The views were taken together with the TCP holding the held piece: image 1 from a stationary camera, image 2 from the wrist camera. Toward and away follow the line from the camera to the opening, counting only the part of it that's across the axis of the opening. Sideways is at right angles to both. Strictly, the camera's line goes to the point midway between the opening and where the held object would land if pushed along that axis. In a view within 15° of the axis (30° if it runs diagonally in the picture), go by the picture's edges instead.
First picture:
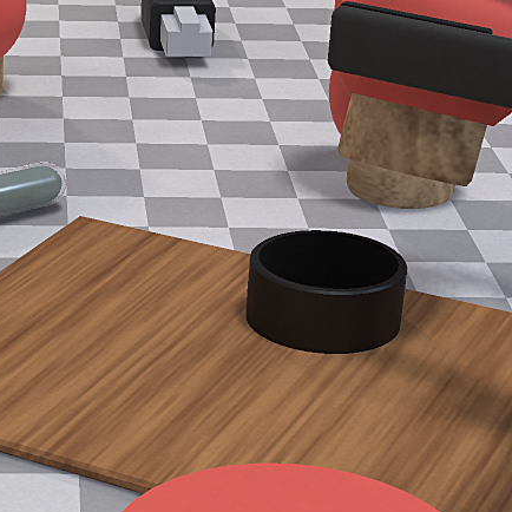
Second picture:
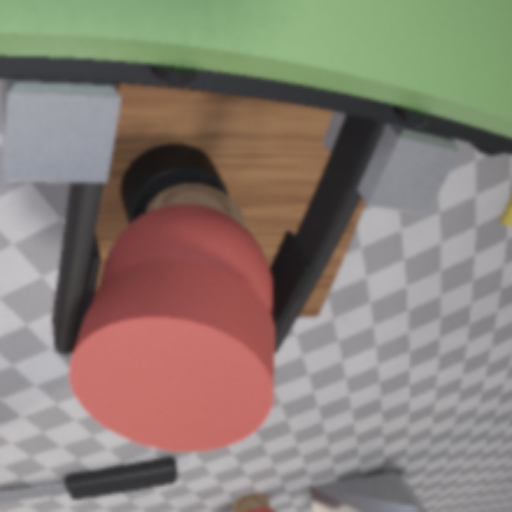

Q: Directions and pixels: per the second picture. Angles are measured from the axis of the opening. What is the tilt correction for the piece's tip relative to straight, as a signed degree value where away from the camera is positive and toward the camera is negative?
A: -11.2°

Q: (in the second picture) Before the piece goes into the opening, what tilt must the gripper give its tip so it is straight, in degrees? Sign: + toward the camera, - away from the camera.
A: +11.2°

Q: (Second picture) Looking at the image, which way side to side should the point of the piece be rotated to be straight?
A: Left

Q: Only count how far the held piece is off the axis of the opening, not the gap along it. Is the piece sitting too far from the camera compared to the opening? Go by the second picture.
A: No

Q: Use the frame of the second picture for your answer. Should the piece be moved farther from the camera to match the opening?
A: Yes
